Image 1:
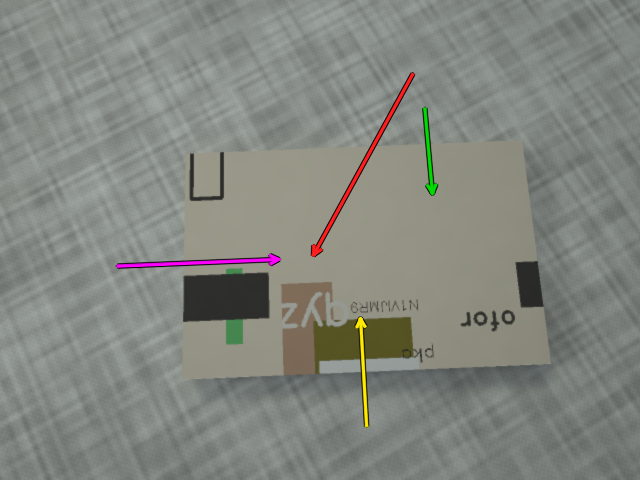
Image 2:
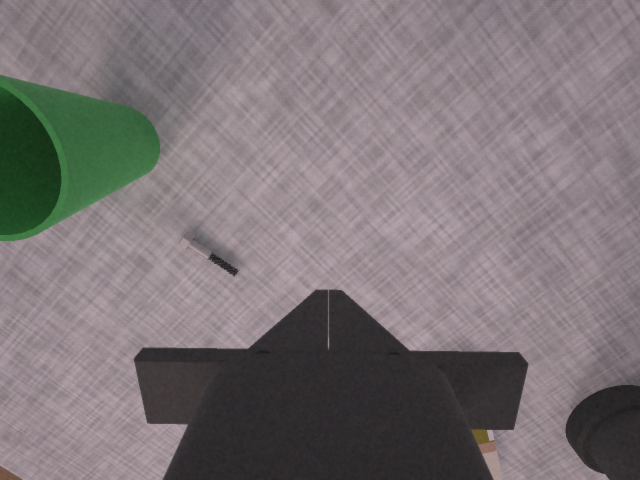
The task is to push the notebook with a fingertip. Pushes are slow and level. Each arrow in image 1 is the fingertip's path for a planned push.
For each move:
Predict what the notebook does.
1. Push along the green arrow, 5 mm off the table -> It slides, and turns clockwise by about 15° (seen from above).
